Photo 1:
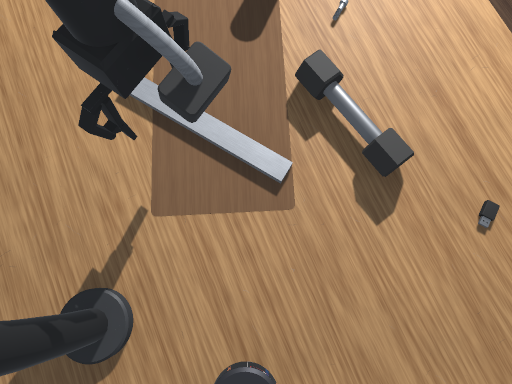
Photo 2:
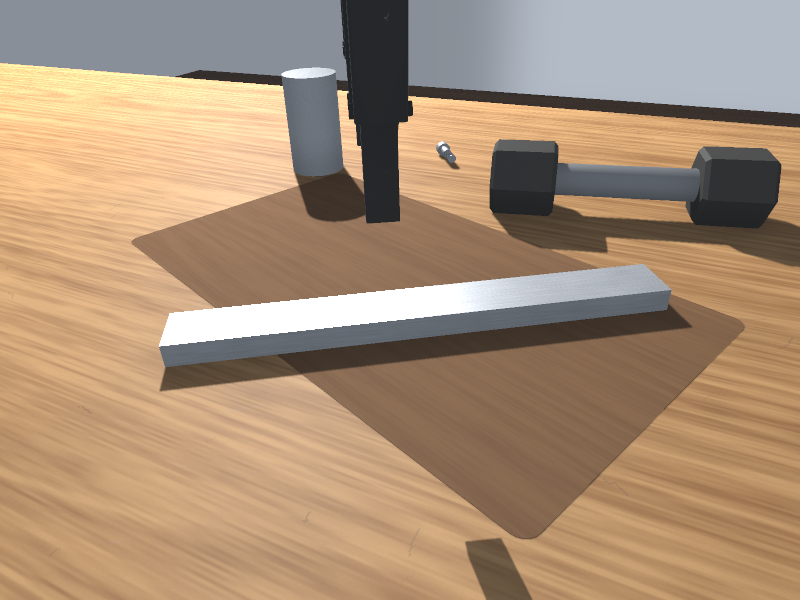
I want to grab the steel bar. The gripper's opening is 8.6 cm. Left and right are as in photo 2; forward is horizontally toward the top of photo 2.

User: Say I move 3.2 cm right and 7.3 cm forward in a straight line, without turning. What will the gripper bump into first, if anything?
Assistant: Nothing
